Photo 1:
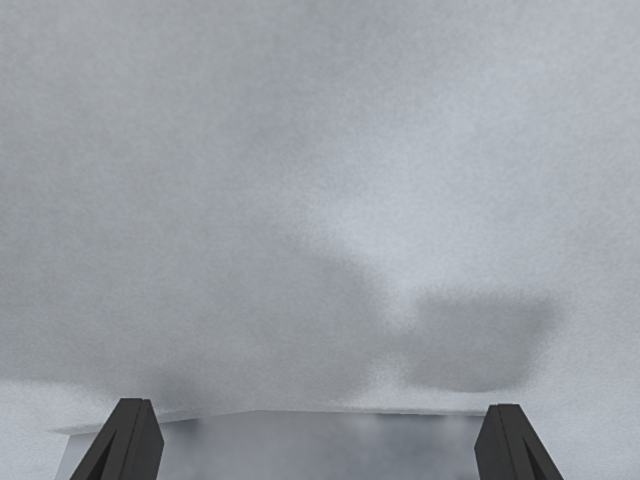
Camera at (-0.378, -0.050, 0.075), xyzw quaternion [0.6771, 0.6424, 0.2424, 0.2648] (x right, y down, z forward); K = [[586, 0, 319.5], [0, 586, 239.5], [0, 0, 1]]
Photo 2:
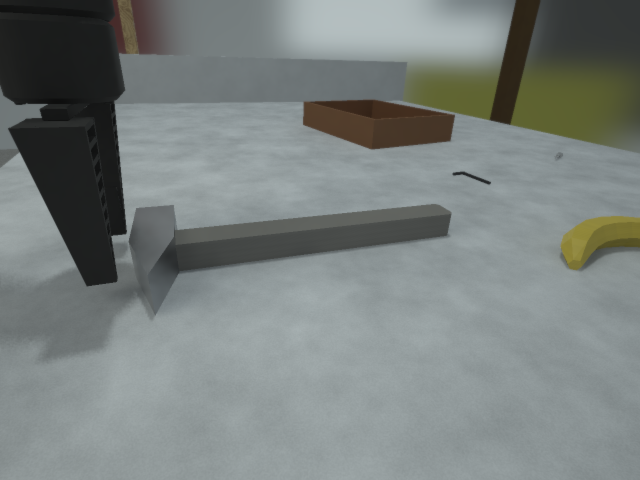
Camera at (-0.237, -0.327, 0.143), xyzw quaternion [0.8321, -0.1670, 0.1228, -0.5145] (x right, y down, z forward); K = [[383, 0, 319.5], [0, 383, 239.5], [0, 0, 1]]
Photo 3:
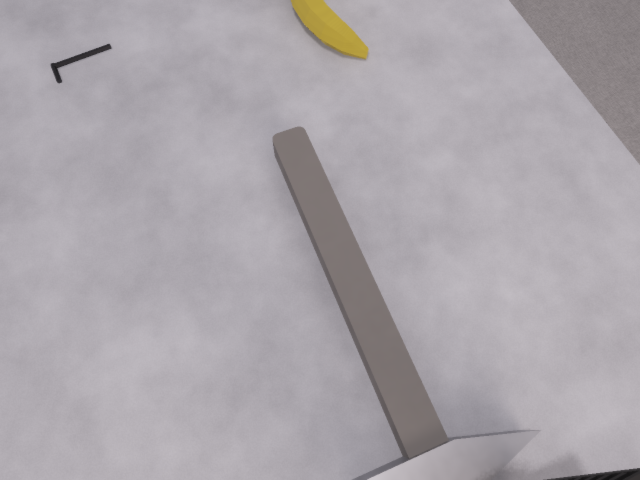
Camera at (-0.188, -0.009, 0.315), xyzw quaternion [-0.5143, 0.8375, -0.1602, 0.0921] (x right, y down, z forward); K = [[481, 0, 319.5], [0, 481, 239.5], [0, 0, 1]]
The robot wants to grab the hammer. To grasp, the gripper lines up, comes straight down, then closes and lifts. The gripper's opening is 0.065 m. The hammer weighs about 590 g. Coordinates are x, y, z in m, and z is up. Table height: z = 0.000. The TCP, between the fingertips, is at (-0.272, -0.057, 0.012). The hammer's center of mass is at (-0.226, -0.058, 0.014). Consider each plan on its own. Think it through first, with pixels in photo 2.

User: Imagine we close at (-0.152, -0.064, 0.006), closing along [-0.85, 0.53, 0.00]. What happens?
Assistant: Open fingertips: (239, 237) and (318, 245)
Their height above the table: 0.006 m
Way in: a finger hits the hammer at (320, 228).
Answer: A finger hits the hammer on the way in.

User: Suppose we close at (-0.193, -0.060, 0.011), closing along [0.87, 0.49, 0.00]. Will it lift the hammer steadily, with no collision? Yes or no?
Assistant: Open fingertips: (188, 257) and (255, 228)
Their height above the table: 0.011 m
Way in: a finger hits the hammer at (174, 234).
Answer: No
